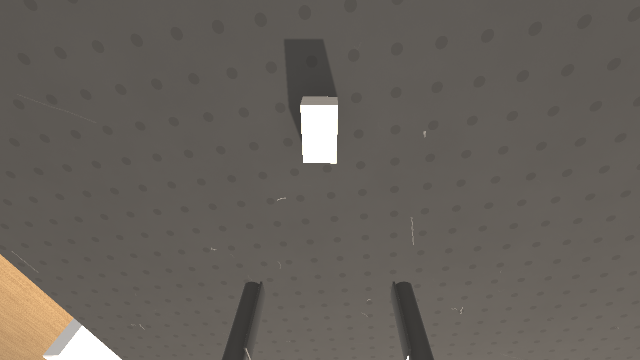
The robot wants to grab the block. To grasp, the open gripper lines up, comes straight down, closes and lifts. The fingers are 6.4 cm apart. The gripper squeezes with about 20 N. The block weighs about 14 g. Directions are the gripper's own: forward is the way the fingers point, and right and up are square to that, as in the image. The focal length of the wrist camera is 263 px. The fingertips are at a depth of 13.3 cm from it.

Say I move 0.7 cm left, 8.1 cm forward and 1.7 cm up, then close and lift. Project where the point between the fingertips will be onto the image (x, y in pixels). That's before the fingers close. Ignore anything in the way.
[317, 174]

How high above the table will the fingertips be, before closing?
0.9 cm

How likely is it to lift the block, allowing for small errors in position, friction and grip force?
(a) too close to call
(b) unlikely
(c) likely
b
